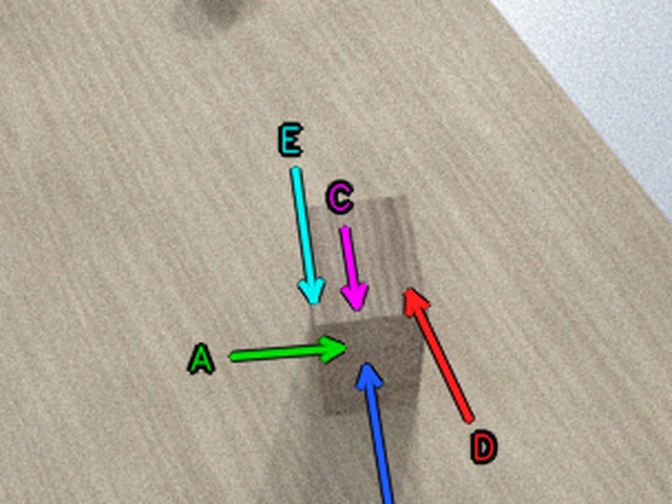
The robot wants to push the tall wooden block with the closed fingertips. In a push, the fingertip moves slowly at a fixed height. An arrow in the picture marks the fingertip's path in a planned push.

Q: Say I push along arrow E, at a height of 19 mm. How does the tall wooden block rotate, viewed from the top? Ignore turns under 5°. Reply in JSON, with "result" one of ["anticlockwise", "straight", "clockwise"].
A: {"result": "anticlockwise"}

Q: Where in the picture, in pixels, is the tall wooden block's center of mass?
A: (362, 313)

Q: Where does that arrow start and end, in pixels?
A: From (295, 170) to (313, 300)
